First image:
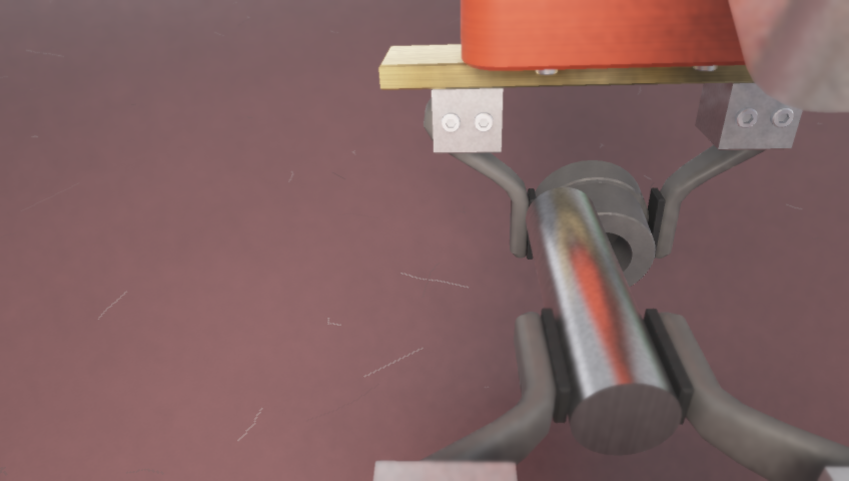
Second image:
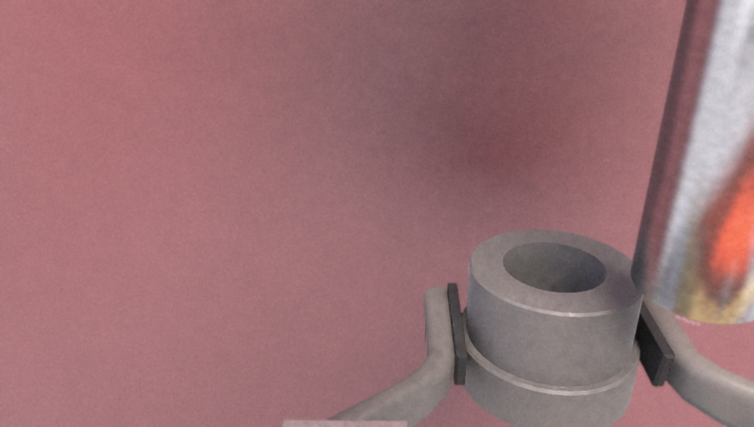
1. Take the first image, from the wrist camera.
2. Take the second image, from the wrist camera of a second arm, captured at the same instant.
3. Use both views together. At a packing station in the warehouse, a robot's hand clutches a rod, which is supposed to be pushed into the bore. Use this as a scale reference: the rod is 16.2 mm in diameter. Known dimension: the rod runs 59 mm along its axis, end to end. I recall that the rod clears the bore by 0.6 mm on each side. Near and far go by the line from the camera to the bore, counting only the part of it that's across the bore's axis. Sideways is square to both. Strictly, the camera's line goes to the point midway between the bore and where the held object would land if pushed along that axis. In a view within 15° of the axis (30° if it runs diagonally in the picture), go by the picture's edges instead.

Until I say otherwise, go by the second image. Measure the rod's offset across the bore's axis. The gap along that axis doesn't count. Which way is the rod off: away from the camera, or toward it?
toward
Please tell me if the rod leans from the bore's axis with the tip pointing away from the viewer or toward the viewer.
Away
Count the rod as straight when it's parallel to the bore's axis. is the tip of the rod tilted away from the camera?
yes
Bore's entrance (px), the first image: (598, 258)
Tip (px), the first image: (560, 217)
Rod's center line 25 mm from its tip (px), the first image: (580, 282)
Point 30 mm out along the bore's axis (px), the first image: (620, 343)
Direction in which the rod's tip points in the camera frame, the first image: [0.03, -0.55, 0.84]
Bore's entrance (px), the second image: (553, 265)
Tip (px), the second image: (697, 282)
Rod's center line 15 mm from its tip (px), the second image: (726, 182)
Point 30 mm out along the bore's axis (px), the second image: (575, 95)
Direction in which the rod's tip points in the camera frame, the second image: [0.07, 0.87, 0.49]
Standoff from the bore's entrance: 8.7 mm
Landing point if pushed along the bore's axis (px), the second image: (683, 335)
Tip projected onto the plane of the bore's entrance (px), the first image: (556, 197)
